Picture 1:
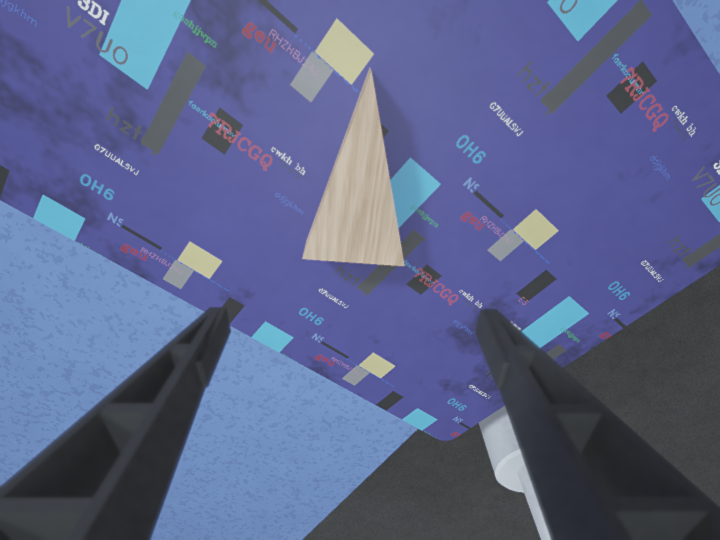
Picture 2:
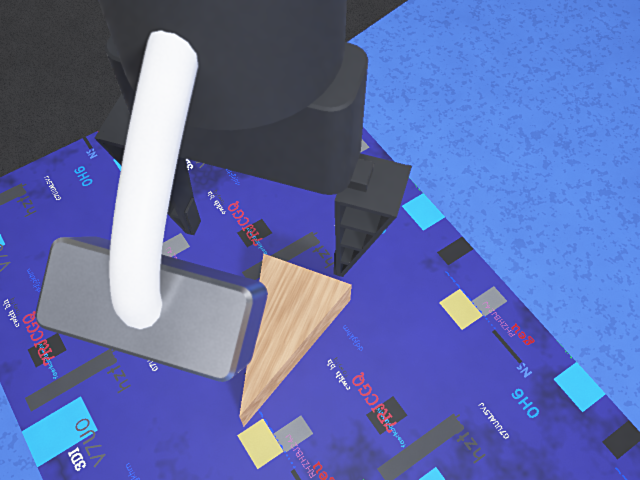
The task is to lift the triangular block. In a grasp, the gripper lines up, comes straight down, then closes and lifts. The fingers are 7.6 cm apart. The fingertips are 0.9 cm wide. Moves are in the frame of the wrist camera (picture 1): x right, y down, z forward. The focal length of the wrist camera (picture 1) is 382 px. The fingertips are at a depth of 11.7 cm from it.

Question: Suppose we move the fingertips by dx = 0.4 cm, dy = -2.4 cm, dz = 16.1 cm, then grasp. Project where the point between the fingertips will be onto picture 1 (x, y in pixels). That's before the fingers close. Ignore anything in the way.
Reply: (362, 258)

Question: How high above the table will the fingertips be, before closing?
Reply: 1.1 cm

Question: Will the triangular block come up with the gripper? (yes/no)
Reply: no
